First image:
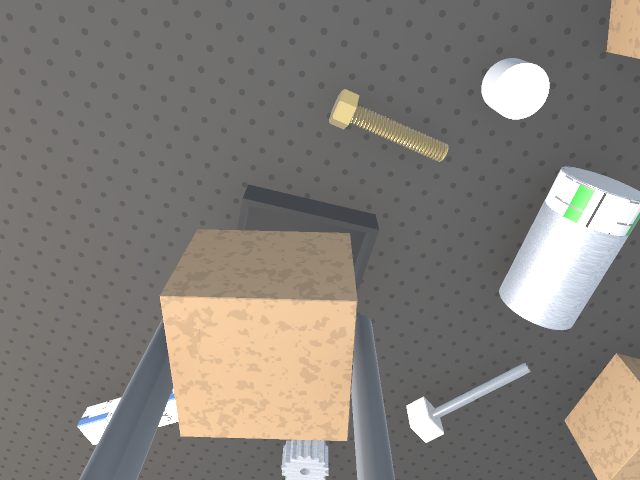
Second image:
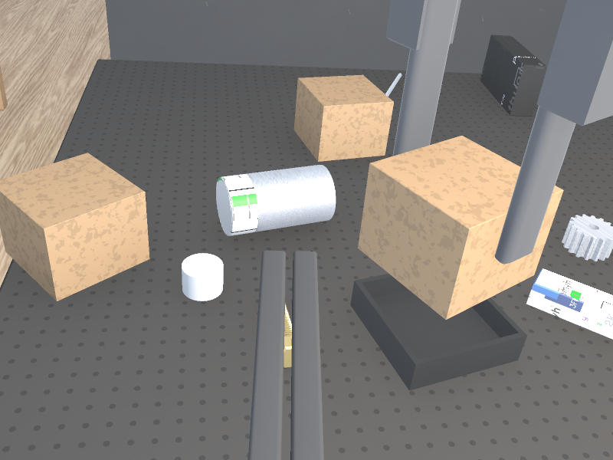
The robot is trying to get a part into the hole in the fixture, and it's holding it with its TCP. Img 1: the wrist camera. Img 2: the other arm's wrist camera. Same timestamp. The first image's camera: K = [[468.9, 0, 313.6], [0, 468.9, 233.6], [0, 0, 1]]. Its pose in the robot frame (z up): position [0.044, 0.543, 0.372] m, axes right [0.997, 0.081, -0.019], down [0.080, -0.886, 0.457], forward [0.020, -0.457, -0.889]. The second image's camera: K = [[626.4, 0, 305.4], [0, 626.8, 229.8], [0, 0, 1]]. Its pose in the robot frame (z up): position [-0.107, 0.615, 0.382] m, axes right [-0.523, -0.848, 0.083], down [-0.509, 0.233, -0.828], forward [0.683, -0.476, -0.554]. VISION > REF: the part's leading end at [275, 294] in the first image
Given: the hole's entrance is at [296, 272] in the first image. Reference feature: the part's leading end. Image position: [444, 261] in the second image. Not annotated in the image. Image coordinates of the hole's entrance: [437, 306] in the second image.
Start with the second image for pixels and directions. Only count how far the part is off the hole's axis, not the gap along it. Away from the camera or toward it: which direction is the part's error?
Toward the camera.
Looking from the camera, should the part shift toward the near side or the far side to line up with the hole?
Far side
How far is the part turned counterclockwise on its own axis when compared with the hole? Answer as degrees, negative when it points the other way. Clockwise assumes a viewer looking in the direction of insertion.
13
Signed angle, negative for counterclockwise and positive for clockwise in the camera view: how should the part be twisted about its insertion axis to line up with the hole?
13°
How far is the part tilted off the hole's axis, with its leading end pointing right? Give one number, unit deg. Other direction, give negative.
1
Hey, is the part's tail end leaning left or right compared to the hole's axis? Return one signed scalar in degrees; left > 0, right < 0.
1
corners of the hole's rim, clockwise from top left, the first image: [247, 205], [371, 234], [338, 330], [227, 307]
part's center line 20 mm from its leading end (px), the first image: [269, 328]
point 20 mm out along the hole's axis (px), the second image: [446, 272]
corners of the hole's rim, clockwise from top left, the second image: [361, 282], [453, 264], [518, 332], [417, 359]
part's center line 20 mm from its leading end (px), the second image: [454, 222]
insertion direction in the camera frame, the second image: [-0.08, 0.83, 0.55]
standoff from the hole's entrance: 3.41 cm
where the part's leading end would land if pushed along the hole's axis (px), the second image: [428, 322]
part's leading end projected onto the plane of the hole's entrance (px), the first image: [282, 249]
